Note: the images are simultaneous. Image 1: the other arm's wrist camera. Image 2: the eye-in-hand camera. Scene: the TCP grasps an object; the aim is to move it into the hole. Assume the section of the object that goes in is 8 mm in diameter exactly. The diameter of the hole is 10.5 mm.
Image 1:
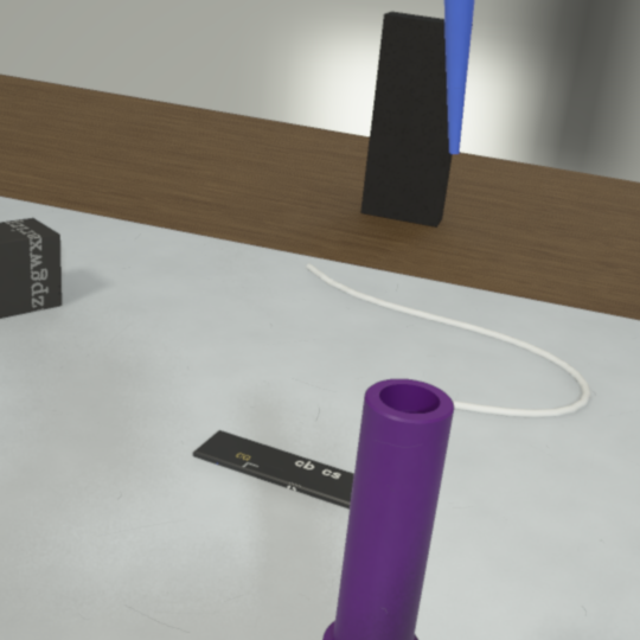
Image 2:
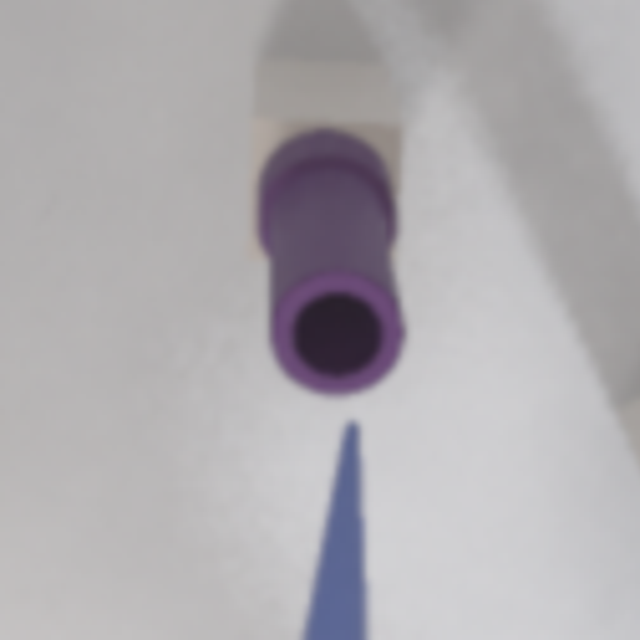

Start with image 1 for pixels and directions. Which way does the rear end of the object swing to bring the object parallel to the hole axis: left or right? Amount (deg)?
Right, 7 degrees
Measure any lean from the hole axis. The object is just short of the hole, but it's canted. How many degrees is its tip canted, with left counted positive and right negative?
-7°
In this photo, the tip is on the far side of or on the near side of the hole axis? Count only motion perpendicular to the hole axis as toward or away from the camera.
Far side
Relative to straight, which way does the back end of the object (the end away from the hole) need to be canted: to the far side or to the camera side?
Far side
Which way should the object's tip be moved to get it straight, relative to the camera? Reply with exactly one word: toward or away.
toward
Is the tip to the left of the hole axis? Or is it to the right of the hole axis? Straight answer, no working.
Right
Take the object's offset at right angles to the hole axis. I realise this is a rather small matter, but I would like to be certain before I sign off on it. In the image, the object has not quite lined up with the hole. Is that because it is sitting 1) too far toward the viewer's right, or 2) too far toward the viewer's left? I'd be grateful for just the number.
1
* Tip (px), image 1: [454, 152]
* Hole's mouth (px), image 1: [409, 398]
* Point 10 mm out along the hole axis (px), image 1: [417, 345]
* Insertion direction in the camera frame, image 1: [-0.11, 0.90, 0.42]
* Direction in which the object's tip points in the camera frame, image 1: [0.03, 0.81, 0.58]
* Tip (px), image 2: [352, 427]
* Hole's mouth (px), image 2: [337, 334]
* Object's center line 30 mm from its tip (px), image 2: [337, 611]
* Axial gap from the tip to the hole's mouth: 42.1 mm
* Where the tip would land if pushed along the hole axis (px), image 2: [340, 308]
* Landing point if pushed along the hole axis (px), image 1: [417, 391]
